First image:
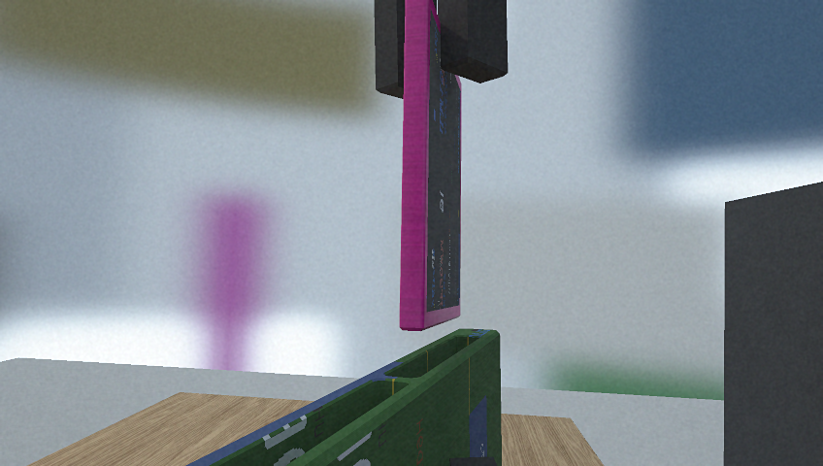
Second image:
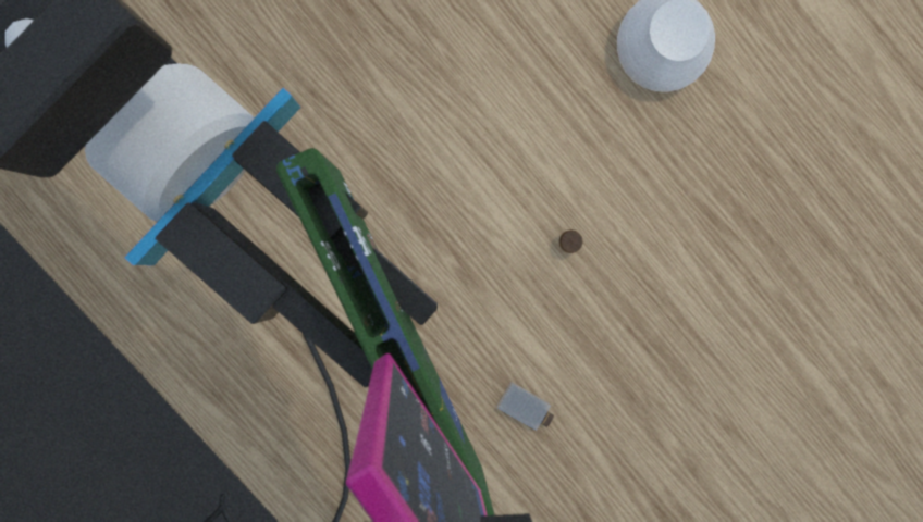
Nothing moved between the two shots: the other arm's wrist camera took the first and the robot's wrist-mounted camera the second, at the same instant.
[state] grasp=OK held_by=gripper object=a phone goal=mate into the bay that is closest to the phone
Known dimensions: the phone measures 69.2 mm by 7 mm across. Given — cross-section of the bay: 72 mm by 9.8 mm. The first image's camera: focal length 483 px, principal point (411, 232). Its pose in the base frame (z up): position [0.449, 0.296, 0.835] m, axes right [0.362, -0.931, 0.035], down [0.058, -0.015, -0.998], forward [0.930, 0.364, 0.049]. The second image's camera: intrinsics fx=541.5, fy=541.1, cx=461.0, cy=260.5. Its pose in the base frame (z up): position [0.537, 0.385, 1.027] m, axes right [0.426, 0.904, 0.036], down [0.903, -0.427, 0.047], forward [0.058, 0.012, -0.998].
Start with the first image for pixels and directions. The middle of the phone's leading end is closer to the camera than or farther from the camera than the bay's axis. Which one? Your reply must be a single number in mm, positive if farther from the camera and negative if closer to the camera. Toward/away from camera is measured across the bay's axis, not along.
3
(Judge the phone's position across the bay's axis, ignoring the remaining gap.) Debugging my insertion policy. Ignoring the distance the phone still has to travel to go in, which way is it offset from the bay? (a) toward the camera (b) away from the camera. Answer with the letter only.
b
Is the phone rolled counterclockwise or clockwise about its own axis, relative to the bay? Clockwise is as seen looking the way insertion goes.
counterclockwise
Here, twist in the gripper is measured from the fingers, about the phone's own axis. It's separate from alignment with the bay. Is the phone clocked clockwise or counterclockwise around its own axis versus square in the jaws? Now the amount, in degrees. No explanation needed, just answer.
counterclockwise, 31°
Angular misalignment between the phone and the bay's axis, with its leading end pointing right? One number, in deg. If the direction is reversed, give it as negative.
-1
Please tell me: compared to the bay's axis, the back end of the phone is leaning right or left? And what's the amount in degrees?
right, 1°
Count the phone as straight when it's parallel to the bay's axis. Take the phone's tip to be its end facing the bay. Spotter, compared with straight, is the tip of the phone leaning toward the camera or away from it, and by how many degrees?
Toward the camera, 3°
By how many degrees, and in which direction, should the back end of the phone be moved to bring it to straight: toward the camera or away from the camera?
3°, toward the camera
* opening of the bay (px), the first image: (441, 351)
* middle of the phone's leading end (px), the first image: (435, 322)
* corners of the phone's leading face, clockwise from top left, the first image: (402, 330), (445, 317), (458, 317), (420, 331)
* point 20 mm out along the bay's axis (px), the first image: (440, 290)
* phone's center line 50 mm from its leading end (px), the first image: (437, 177)
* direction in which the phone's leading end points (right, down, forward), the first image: [-0.02, 0.99, -0.11]
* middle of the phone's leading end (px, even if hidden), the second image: (428, 427)
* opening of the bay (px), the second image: (421, 418)
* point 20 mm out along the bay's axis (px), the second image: (420, 435)
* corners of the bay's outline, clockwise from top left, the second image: (373, 346), (394, 336), (468, 489), (447, 499)
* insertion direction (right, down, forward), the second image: [-0.07, -0.02, 1.00]
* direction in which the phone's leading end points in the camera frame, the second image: [-0.10, -0.08, 0.99]
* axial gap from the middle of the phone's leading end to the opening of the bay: 9 mm
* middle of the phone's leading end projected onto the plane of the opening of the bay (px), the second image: (428, 420)
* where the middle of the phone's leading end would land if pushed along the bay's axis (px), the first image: (436, 350)
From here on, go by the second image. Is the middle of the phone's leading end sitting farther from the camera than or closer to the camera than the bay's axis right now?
farther
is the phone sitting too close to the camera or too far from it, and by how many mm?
too far from the camera, 1 mm
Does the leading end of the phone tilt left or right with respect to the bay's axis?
left
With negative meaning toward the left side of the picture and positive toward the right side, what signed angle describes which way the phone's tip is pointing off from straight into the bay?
-2°
